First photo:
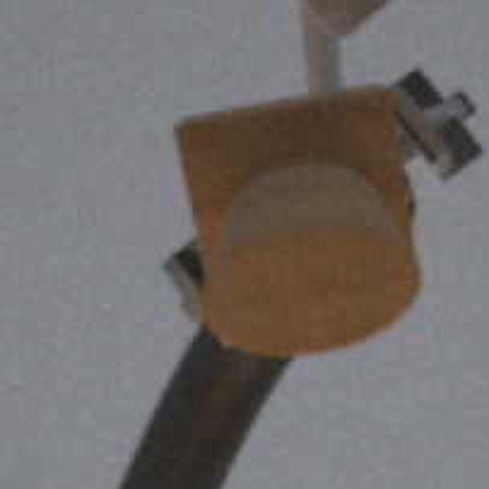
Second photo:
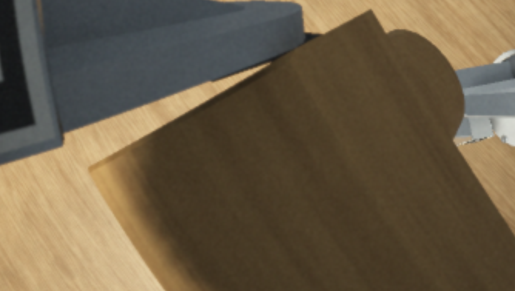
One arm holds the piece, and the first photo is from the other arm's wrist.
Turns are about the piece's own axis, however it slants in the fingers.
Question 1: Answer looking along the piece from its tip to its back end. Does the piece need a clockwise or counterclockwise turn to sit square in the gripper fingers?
counterclockwise

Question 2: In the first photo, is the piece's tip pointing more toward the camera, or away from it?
toward
